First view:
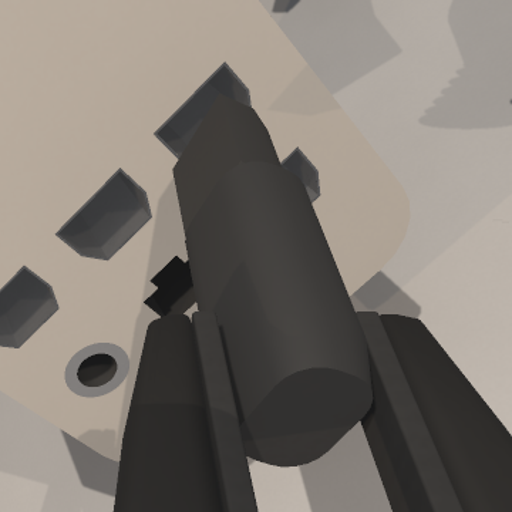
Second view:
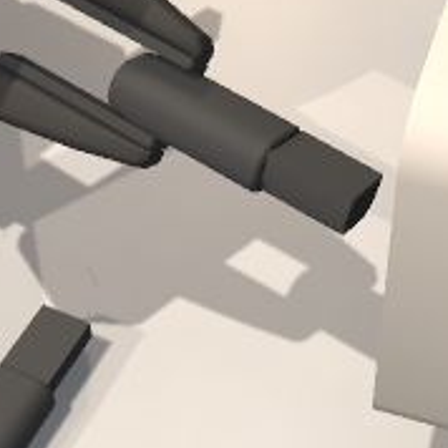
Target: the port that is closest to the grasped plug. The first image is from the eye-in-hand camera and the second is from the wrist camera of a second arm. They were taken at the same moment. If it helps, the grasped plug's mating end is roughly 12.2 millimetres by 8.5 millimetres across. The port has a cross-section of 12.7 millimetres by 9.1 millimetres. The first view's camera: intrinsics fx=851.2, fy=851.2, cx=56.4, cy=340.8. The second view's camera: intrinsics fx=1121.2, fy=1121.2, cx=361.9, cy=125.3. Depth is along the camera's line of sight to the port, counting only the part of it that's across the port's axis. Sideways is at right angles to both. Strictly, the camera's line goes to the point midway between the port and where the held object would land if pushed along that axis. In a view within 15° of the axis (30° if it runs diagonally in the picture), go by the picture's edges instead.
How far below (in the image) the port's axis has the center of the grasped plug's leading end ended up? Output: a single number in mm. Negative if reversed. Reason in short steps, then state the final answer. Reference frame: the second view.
Tip at (362, 207), port at (406, 226)
Gap along the axis ≈ 8.2 mm
Pushed straight in, it lands at (408, 218)
Its miss has a component of 8.5 px up in the image
Scale that way ≈ 5.86 px/mm
Offset = 8.5 / 5.86 = 1.5 mm
Answer: -1.5
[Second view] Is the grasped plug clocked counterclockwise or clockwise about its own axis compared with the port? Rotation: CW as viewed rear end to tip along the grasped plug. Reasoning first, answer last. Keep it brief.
Across its tip, its midline runs from (354, 226) to (369, 187)
Matched to the port, that would run from (359, 221) to (365, 192)
So it's rolled about 22° counterclockwise
Answer: Counterclockwise
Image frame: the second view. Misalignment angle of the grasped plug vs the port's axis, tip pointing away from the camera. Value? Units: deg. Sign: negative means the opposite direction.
-6
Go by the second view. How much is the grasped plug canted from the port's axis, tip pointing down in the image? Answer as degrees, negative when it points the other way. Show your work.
Tip at (362, 207)
30 mm back along its center line: (219, 127)
If it were straight, that would be at (198, 166)
The difference has a component of 42.8 px up in the image
At about 5.63 px/mm, that's 42.8 / 5.63 = 7.6 mm
Its rear end leans asin(7.6 / 30) = 15° that way, so its tip points down in the image
Answer: 15
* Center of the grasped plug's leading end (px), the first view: (222, 143)
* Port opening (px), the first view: (209, 120)
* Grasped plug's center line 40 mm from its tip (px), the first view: (281, 346)
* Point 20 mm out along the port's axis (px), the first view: (271, 178)
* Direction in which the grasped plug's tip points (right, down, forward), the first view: [0.00, -0.67, 0.74]
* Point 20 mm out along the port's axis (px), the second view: (295, 199)
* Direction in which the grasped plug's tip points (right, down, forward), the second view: [0.85, 0.46, -0.26]
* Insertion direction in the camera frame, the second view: [0.96, 0.23, -0.15]
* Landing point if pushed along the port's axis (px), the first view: (199, 121)
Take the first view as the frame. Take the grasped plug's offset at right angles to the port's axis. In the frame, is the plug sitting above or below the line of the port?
Below
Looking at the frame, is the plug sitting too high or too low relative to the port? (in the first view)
Too low
